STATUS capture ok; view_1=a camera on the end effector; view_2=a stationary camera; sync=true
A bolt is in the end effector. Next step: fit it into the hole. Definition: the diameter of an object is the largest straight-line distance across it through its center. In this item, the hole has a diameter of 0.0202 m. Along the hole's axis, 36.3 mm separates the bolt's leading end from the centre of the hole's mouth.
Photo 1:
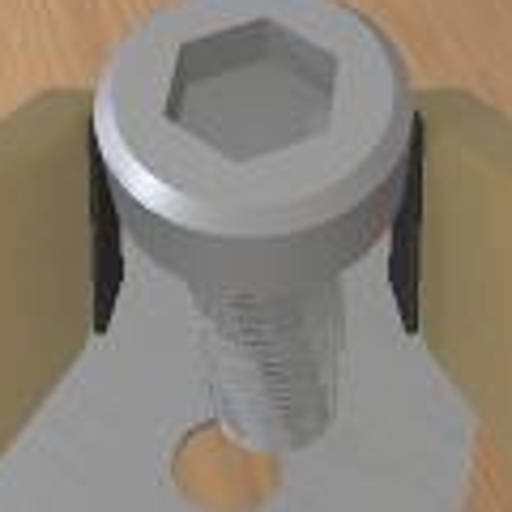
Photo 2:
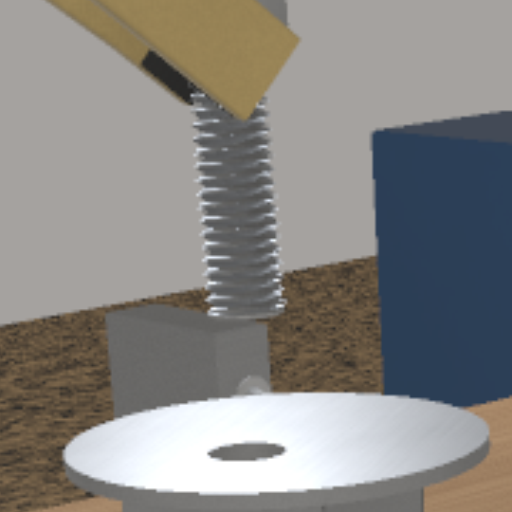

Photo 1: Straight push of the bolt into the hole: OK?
No. Tilt the bolt's tail end 2.4° right, pivoting on its lower end. Shift the bolt 0.008 m left. Then slide it straight in.

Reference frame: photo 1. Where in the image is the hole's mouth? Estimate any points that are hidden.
(227,466)

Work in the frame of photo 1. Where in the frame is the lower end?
(275,398)

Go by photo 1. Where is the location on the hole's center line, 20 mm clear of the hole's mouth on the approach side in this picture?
(224,431)

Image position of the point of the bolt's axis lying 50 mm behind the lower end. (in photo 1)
(263,245)

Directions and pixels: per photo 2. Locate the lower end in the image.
(246,314)

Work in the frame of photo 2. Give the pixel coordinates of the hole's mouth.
(247,451)

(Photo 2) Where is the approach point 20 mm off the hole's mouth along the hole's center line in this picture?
(241,374)

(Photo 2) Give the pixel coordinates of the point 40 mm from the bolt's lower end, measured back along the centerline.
(233,148)

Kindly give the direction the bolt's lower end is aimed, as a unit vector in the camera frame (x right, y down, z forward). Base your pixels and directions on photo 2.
[0.06, 0.93, 0.36]

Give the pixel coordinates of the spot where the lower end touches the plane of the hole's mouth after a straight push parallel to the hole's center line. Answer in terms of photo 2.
(256,458)

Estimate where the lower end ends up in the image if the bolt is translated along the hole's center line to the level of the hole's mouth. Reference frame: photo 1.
(272,467)
